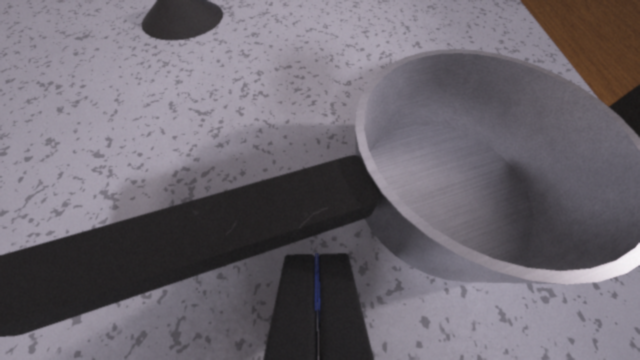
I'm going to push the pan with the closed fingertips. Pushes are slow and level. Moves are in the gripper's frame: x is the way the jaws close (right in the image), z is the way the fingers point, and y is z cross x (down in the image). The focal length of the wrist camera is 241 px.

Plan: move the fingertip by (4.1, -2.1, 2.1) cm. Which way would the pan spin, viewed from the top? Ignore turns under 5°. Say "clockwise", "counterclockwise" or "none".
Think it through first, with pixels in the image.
The push goes from (317, 277) to (399, 210).
In the image, it goes mostly right.
The center of mass is at (439, 178). Projected to the push's height, it's at (433, 185).
The push's line passes through the center of mass.
Pushing right, through the center of mass, slides it with almost no turn.
Answer: none
